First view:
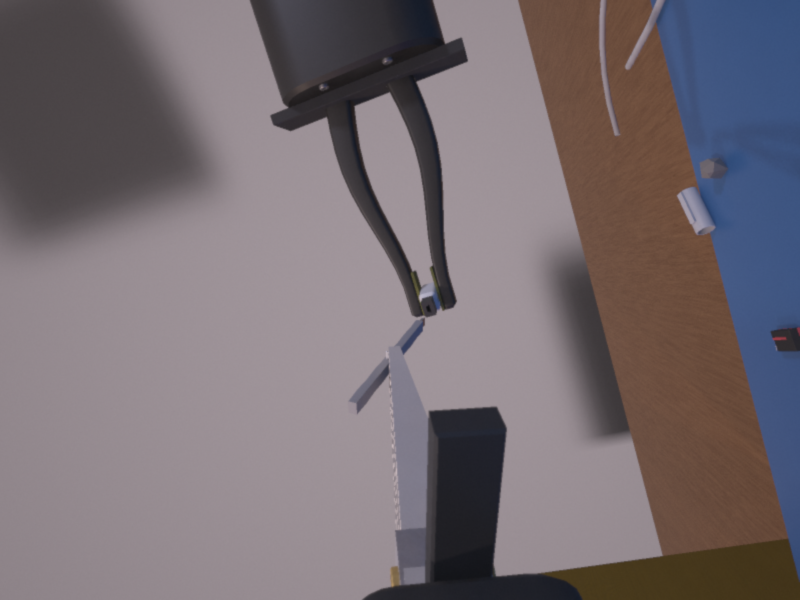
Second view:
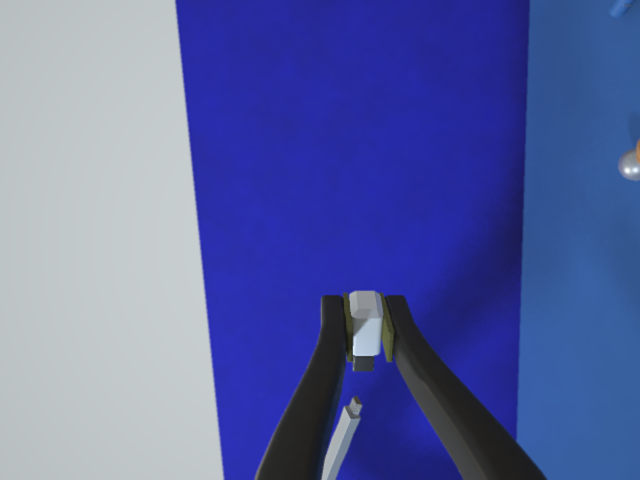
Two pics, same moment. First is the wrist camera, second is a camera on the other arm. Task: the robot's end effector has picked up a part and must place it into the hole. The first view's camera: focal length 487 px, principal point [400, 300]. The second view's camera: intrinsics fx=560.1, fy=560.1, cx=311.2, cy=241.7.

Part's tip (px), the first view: [423, 320]
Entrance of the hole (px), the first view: [428, 309]
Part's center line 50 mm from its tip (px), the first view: [381, 372]
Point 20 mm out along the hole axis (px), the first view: [425, 326]
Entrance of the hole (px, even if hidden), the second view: [362, 361]
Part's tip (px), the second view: [357, 400]
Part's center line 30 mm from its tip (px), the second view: [332, 462]
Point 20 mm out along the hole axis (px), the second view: [359, 405]
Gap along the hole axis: 16.2 mm
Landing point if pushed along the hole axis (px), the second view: [359, 363]
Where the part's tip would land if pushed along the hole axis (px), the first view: [426, 307]
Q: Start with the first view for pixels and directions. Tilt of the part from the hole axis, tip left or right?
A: Right
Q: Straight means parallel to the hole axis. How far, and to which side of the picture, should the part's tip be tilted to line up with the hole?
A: 15° to the left
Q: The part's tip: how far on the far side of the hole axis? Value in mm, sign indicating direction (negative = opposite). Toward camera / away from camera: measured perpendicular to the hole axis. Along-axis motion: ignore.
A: -0.6
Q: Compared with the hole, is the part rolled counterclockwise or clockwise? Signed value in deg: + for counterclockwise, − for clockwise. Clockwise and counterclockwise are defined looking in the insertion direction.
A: -19
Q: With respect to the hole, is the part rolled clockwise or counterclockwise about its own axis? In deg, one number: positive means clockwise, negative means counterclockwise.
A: 19
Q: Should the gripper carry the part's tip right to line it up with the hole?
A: Yes
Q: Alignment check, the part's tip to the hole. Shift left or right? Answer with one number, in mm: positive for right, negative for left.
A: 1.4
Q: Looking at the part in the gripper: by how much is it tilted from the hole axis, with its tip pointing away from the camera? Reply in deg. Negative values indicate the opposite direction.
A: -3
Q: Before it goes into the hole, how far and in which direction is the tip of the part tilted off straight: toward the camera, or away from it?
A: 3° toward the camera
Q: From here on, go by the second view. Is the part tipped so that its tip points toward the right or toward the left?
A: Its tip points toward the right.
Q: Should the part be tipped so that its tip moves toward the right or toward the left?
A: Its tip should move toward the left.
